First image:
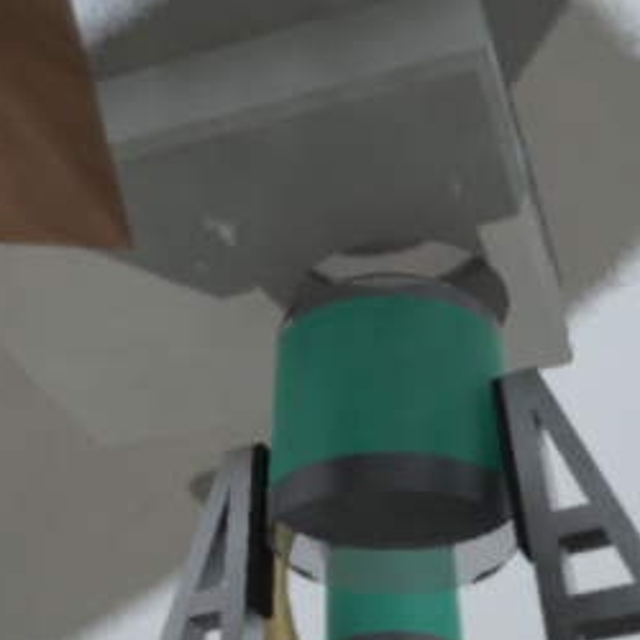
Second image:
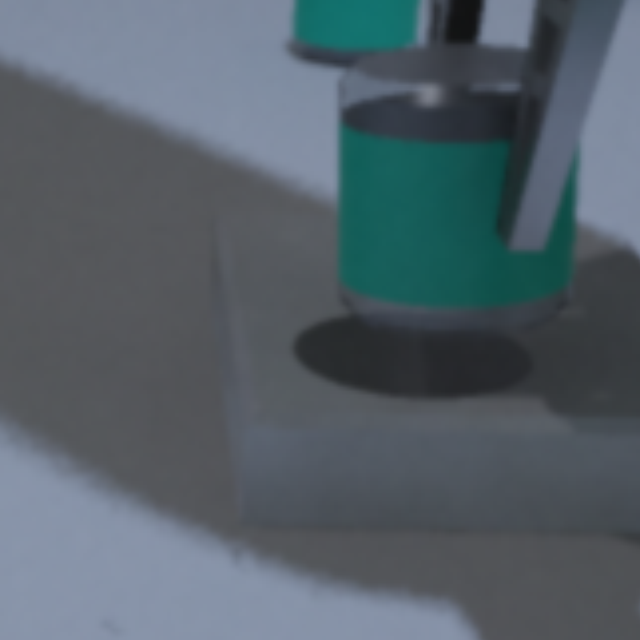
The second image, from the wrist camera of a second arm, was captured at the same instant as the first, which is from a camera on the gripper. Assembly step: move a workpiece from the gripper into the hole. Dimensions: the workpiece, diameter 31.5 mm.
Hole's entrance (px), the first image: (398, 310)
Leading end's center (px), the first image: (387, 327)
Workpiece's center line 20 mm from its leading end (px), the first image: (390, 459)
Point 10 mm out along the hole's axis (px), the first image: (402, 366)
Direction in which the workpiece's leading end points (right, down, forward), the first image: [0.04, -0.78, 0.63]
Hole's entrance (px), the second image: (411, 353)
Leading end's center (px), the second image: (453, 307)
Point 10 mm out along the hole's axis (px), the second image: (418, 284)
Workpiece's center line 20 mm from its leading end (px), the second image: (457, 162)
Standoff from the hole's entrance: 7 mm
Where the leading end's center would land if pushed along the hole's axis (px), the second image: (448, 352)
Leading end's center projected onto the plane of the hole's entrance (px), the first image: (385, 291)
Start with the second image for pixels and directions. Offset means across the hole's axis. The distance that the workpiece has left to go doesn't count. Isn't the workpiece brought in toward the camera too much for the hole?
No
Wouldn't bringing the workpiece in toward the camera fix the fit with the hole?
Yes
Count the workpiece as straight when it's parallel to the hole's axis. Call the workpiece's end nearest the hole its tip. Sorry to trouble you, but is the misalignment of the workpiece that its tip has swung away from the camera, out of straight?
No
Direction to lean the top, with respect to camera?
Toward the camera.
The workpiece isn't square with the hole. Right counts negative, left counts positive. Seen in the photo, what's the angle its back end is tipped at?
4°
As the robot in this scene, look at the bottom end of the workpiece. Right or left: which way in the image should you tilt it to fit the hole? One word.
left
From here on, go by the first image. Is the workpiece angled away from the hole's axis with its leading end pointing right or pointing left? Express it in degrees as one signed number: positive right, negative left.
1
